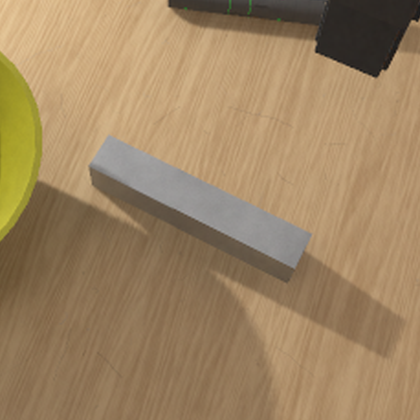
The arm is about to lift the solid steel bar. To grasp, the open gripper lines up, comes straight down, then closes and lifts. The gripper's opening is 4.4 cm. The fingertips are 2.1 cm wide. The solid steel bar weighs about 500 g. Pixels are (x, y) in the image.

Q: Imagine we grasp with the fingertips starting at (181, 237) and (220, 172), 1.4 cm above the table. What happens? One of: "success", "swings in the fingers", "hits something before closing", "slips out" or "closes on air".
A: success
